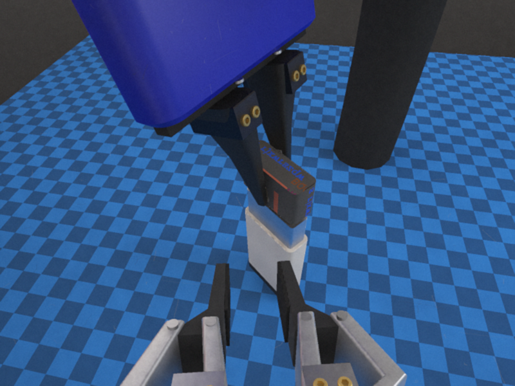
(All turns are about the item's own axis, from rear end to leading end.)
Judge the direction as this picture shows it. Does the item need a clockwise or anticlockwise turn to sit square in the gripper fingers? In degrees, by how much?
Anticlockwise, 17°
